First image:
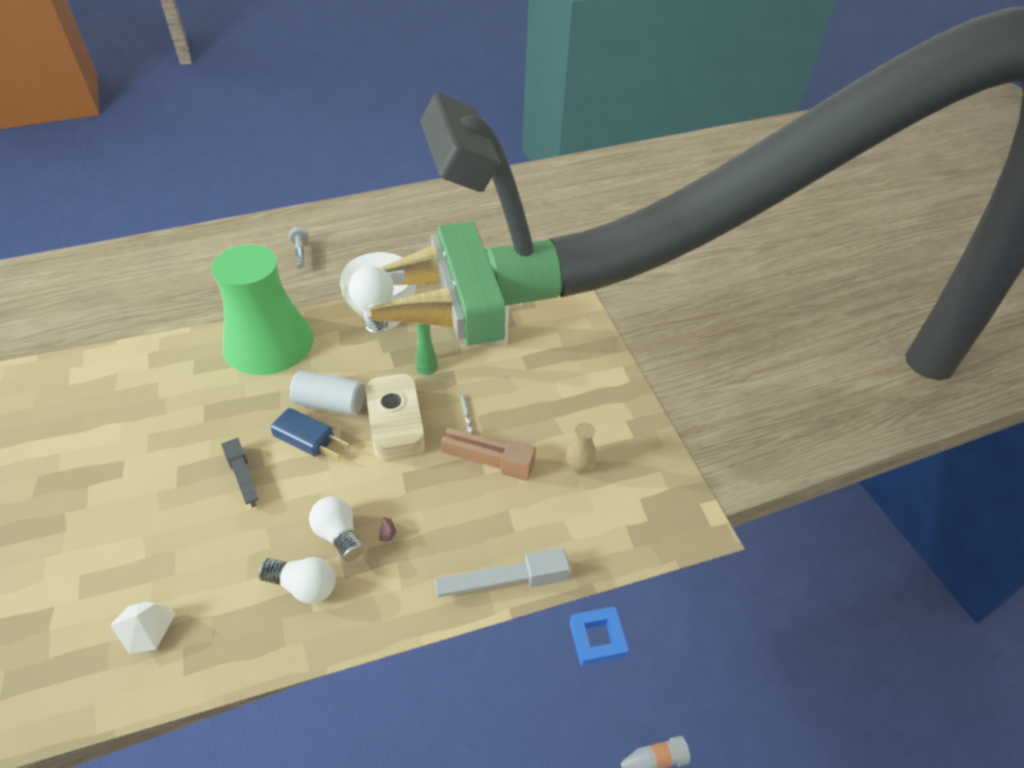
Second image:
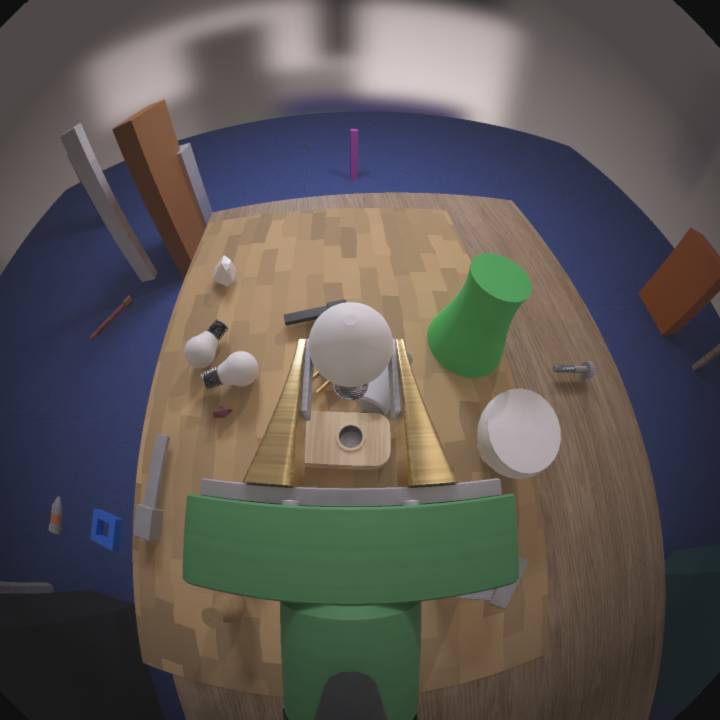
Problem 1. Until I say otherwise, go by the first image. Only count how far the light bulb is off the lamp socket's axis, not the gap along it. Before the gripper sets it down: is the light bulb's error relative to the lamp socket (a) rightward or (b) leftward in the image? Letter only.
b

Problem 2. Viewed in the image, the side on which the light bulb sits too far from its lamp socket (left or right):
Left

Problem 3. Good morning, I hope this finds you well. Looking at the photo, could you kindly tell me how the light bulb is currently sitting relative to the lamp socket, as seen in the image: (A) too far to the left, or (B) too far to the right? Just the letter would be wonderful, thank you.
A
